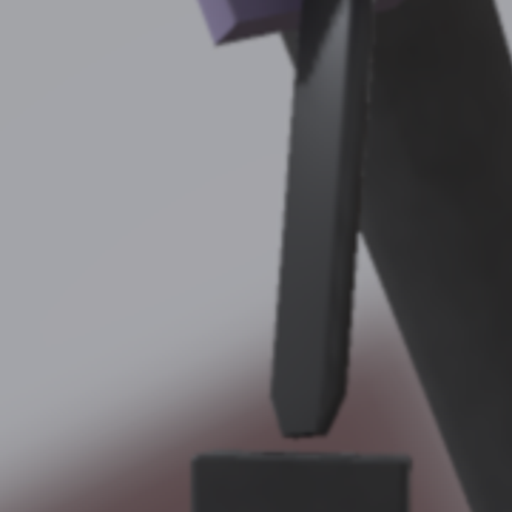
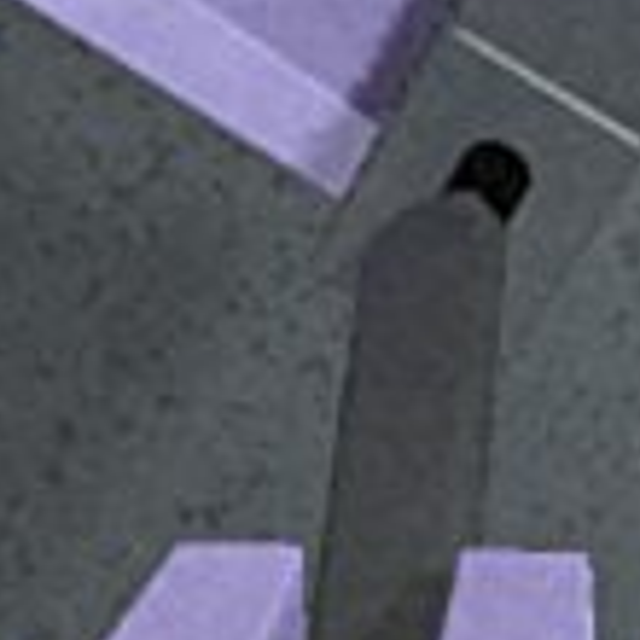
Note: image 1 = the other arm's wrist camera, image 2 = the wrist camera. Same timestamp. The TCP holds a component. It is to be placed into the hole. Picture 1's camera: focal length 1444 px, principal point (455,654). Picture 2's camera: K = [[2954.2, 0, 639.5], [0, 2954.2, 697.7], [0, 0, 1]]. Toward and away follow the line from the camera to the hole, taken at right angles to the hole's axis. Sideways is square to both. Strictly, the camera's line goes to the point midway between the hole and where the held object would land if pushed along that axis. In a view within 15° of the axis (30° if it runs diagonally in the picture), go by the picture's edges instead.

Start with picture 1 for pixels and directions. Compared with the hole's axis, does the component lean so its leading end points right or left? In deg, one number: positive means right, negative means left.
-4
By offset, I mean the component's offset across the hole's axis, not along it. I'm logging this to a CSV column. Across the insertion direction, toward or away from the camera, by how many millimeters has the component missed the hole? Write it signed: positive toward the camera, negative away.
1.9
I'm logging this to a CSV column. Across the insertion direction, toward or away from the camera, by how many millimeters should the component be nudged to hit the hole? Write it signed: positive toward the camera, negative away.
-1.9
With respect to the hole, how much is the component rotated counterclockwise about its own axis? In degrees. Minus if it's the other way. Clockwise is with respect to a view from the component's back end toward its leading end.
-42
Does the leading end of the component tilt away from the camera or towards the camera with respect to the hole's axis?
towards
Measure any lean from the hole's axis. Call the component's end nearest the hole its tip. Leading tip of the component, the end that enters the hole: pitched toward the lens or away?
Toward the lens
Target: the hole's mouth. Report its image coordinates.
(305,454)
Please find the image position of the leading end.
(304,435)
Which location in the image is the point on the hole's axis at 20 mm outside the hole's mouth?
(307,250)
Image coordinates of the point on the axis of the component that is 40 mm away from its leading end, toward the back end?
(334,42)
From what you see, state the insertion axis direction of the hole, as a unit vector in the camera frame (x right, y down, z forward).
[-0.02, 0.98, 0.18]
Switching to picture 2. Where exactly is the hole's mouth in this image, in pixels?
(471,211)
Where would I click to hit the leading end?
(438,211)
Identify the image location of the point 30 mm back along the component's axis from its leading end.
(403,532)
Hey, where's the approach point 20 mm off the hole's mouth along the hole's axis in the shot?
(395,372)
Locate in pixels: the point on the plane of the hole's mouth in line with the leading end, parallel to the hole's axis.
(445,197)
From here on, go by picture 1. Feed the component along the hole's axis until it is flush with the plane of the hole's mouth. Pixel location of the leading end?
(304,455)
